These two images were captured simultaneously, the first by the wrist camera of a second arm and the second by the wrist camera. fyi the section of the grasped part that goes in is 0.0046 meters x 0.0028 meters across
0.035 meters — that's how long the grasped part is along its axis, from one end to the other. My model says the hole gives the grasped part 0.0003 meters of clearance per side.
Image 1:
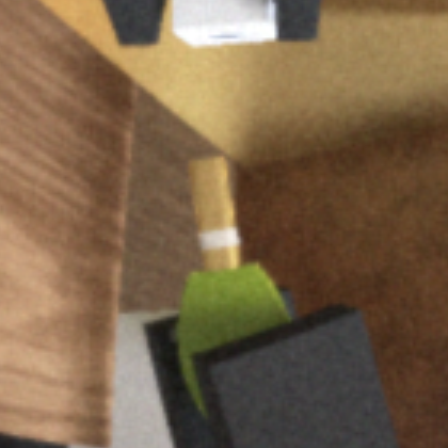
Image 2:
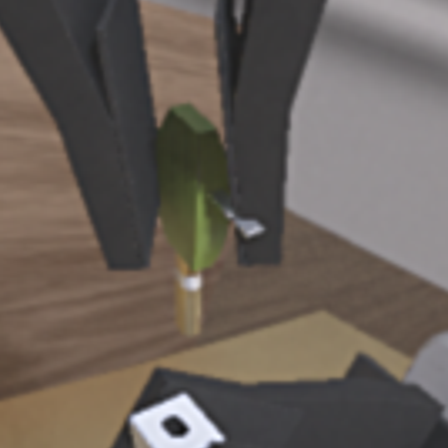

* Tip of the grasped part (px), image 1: [206, 159]
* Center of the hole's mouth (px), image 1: [226, 36]
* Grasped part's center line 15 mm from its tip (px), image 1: [225, 278]
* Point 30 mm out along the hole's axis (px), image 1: [241, 263]
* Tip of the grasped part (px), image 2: [187, 326]
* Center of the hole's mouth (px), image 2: [175, 426]
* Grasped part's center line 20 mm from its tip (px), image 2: [189, 214]
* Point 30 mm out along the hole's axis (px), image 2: [154, 269]
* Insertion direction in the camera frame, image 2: [-0.01, 0.90, 0.45]
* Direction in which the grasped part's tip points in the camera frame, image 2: [-0.11, 0.87, 0.49]
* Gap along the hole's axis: 16.2 mm
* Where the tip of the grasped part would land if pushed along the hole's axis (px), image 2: [195, 404]
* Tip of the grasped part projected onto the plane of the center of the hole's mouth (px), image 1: [198, 31]

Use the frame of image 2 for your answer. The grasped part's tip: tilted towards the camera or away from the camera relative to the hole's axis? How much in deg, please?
4° away

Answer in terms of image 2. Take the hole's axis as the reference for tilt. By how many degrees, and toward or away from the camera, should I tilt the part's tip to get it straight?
4 degrees, toward the camera.

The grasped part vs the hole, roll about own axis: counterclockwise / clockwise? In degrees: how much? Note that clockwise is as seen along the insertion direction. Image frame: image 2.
2° clockwise

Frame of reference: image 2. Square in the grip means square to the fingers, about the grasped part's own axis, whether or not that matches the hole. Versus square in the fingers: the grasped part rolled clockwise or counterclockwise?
Counterclockwise

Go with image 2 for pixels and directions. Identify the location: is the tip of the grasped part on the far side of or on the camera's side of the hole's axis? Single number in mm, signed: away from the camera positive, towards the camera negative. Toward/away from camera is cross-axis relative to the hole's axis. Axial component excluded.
4.5

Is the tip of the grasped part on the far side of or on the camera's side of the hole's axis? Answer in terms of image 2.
Far side

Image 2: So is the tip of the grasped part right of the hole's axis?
Yes

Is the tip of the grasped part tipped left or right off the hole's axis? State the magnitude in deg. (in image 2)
5° left

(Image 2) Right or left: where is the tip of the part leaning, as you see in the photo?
left

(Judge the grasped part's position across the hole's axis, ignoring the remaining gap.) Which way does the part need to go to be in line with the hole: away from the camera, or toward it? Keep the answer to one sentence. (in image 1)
It needs to go away from the camera.
